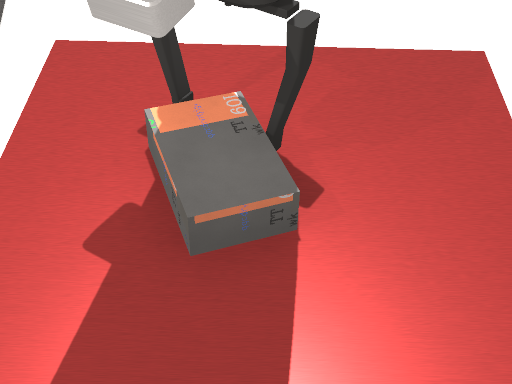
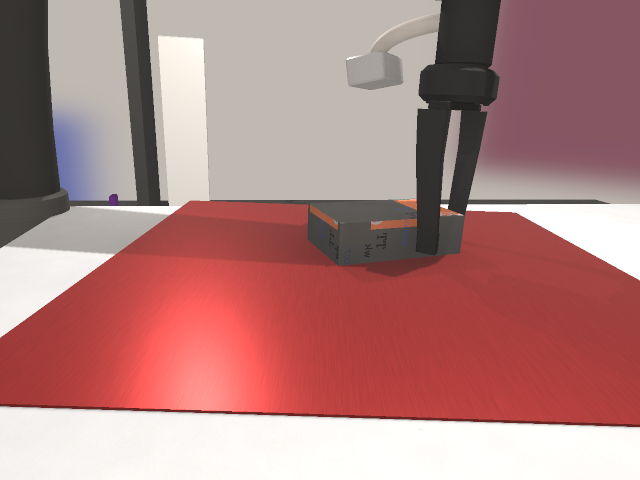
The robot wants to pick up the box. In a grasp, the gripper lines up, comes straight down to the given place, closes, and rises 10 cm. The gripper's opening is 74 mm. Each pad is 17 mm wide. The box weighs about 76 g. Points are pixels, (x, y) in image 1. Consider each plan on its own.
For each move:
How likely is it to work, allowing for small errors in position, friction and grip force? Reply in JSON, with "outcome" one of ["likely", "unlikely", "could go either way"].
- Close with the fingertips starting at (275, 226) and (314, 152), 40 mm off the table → {"outcome": "unlikely"}
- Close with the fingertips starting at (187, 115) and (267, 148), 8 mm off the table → {"outcome": "unlikely"}
